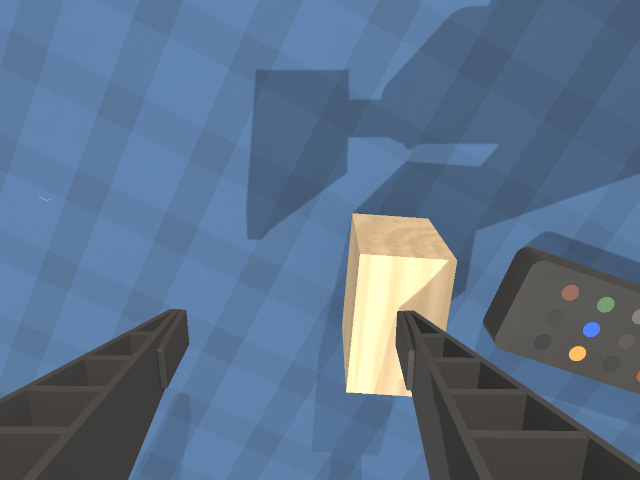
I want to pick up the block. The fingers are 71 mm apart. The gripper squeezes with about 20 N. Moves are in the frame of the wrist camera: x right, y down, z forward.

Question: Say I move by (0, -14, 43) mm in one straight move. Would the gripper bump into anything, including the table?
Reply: Yes
